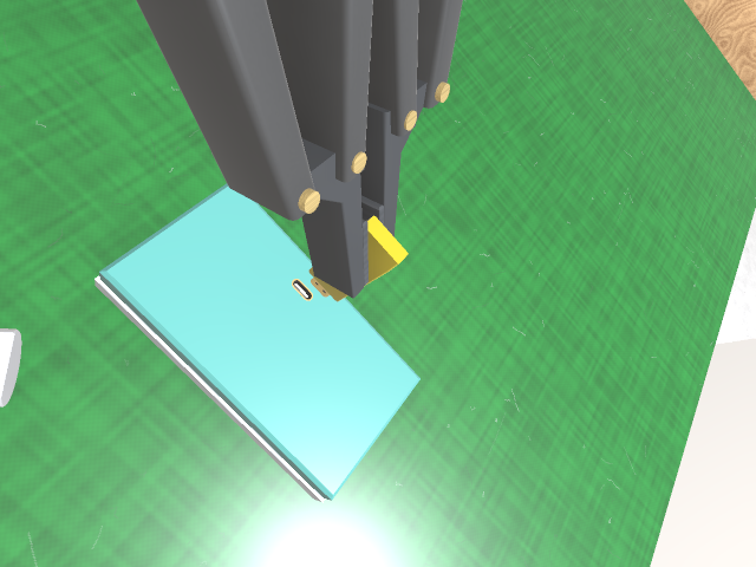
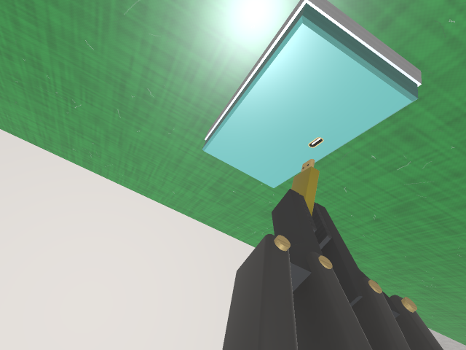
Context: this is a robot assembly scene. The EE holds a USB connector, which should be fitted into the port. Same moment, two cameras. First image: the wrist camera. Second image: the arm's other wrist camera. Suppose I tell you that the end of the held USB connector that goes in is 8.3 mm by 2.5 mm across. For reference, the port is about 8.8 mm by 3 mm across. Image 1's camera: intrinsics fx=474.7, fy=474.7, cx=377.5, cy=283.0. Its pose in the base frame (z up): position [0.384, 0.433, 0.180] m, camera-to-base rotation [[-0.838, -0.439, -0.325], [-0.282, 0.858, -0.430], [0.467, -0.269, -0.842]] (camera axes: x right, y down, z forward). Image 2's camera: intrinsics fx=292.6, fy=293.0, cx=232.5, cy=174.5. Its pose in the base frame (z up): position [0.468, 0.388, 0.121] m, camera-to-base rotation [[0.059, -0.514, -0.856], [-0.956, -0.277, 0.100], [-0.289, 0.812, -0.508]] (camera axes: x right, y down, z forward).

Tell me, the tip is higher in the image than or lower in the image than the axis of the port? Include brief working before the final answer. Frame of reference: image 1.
Tip at (319, 287), port at (302, 289)
Gap along the axis ≈ 11.3 mm
Pushed straight in, it lands at (308, 295)
Its miss has a component of 5.1 px down in the image
Scale that way ≈ 2.6 px/mm
Offset = 5.1 / 2.6 = 2.0 mm
=> Lower

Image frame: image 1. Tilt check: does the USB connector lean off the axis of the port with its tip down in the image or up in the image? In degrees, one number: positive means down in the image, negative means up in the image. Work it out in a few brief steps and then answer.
Tip at (319, 287)
30 mm back along its center line: (356, 261)
If it were straight, that would be at (356, 261)
The difference has a component of 0.0 px up in the image
At about 3.16 px/mm, that's 0.0 / 3.16 = 0.0 mm
Its tail end leans asin(0.0 / 30) = 0° that way
=> 0
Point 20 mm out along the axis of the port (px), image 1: (322, 274)
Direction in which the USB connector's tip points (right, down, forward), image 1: [-0.47, 0.27, 0.84]
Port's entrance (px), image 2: (315, 142)
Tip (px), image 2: (308, 162)
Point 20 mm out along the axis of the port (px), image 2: (309, 174)
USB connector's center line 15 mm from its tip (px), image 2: (303, 187)
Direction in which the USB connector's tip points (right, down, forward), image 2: [0.29, -0.81, 0.51]
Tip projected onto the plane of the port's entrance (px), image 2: (312, 145)

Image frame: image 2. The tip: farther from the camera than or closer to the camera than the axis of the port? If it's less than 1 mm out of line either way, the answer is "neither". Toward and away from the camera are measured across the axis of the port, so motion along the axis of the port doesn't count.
Farther

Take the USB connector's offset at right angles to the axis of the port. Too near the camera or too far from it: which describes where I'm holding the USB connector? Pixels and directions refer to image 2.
Too far from it.

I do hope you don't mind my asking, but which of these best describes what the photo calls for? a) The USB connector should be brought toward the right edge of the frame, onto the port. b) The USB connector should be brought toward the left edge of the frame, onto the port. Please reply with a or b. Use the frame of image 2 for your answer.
a
